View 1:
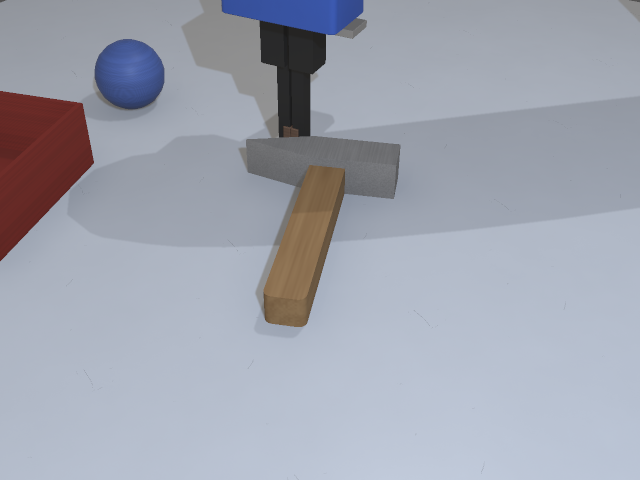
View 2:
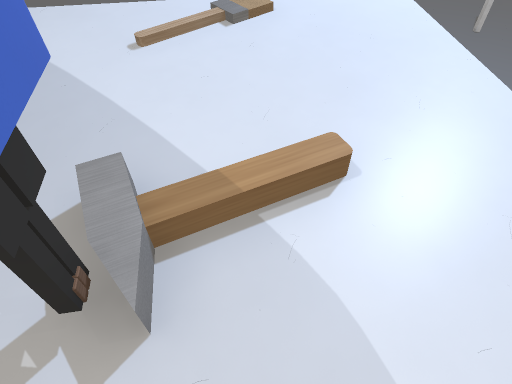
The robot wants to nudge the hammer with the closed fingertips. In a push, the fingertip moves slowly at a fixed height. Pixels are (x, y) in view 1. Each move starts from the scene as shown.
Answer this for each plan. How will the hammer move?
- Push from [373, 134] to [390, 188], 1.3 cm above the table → It slides, and turns clockwise by about 35° (seen from above).
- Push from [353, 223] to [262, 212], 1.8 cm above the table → It slides, and turns clockwise by about 40° (seen from above).
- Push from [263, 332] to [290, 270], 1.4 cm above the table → It slides along with almost no turn.
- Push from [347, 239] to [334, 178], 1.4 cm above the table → It slides, and turns clockwise by about 25° (seen from above).
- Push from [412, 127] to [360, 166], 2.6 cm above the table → It slides, and turns clockwise by about 30° (seen from above).
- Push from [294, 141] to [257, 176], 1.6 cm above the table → It slides, and turns counterclockwise by about 30° (seen from above).
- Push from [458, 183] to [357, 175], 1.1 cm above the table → It slides along with almost no turn.
